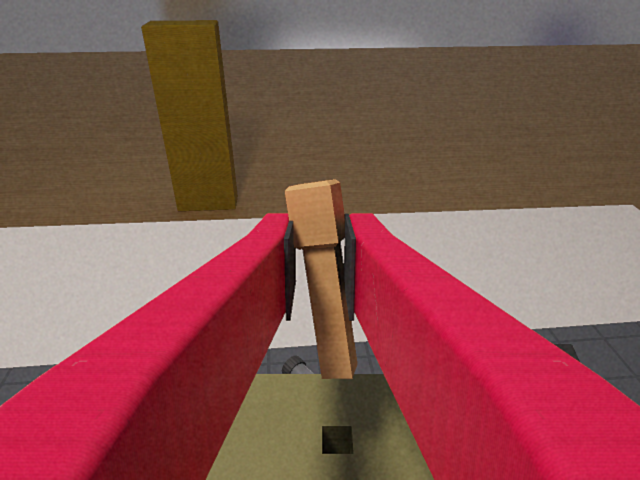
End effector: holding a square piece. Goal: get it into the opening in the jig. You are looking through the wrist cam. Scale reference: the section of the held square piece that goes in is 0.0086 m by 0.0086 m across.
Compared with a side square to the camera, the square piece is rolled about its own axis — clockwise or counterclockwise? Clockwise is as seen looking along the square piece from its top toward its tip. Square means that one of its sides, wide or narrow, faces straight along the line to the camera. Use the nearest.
Clockwise
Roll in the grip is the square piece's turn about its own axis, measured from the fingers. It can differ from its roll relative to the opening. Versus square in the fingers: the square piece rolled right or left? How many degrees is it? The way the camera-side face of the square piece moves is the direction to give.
Left, 15°
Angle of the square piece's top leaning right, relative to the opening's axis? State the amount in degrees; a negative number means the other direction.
-10
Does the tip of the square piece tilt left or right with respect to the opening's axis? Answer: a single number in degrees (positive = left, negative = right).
-10
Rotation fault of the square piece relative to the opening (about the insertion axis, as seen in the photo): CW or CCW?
CW
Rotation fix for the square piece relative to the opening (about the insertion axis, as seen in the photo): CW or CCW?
CCW
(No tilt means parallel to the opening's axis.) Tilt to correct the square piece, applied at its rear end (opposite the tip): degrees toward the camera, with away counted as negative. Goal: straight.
24°
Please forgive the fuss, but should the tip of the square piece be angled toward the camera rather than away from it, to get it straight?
No
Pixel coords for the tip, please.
[340, 371]
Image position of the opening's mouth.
[337, 439]
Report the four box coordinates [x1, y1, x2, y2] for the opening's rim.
[321, 425, 353, 454]
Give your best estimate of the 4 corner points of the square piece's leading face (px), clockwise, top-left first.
[328, 365], [357, 364], [352, 378], [321, 378]
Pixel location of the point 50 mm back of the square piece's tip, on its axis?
[314, 194]
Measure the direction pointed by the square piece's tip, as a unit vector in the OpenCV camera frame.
[0.14, 0.98, 0.15]
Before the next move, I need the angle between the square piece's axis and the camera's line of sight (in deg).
65°
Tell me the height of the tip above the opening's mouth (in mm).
31.9 mm
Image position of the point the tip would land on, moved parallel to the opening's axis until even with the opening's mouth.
[337, 438]
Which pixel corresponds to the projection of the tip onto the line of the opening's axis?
[339, 372]
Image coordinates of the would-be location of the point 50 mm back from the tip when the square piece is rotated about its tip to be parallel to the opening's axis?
[345, 218]
